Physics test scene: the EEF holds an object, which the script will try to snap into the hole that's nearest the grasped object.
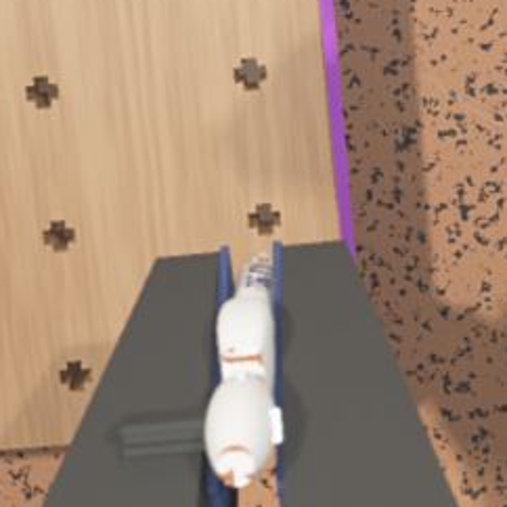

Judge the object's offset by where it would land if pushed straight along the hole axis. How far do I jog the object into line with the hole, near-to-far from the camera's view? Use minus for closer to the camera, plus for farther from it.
-1.7 mm

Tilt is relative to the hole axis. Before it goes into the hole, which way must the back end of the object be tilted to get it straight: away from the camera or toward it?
The back end must be tilted 2° away from the camera.
